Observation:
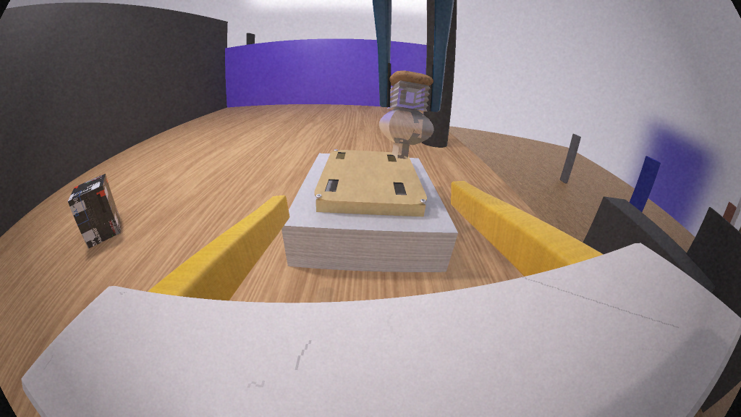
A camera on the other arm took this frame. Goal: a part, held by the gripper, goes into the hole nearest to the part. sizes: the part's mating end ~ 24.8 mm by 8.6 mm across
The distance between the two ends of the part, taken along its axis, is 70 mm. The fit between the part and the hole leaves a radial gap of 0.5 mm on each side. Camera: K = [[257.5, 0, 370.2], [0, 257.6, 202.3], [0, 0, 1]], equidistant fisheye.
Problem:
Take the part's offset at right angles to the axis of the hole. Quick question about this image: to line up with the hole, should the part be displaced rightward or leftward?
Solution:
It should be displaced rightward.
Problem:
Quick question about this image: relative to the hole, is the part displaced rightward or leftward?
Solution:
It's displaced leftward.
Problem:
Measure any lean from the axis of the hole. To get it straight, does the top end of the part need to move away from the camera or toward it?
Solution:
Toward
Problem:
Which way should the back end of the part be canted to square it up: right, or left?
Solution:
It should be canted left.
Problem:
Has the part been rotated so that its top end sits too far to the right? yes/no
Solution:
yes
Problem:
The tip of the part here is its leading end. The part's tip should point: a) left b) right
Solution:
b
